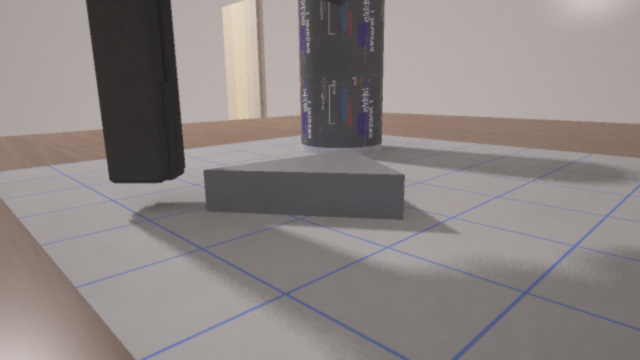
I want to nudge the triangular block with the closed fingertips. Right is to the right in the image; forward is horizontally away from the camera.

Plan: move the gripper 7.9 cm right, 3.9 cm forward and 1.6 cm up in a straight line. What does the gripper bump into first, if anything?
Nothing
